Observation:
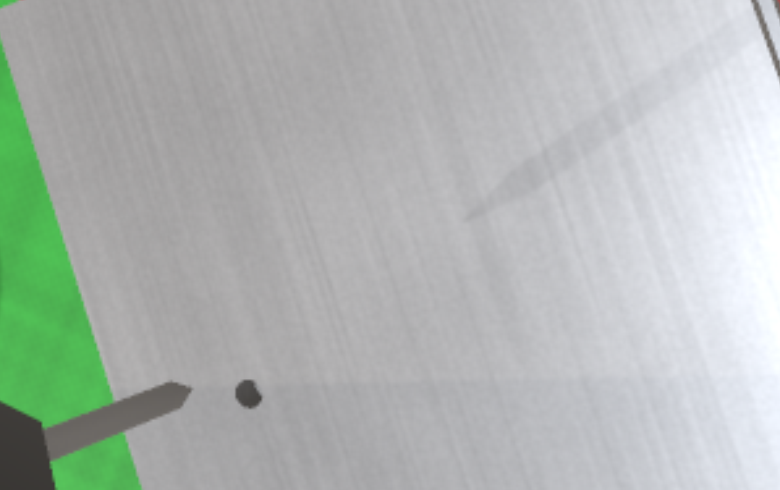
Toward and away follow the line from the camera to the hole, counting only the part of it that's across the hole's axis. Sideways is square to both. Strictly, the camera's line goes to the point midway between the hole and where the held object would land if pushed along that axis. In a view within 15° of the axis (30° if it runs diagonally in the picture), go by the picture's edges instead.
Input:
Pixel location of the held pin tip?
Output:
(190, 389)
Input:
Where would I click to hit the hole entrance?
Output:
(248, 393)
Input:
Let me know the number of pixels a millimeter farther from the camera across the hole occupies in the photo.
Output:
7.8
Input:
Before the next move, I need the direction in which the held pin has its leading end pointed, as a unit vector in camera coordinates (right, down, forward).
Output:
[0.51, -0.05, 0.86]
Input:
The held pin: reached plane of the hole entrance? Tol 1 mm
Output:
No
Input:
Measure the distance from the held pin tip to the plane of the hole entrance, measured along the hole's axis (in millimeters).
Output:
18.7 mm
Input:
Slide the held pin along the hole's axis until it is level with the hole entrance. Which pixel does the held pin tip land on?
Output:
(250, 360)
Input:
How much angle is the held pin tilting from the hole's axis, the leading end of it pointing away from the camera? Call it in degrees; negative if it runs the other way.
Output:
-2
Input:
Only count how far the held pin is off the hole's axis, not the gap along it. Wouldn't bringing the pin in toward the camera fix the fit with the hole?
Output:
No
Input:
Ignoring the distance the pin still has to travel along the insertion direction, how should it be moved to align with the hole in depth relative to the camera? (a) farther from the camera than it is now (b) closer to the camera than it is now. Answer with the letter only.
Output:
a
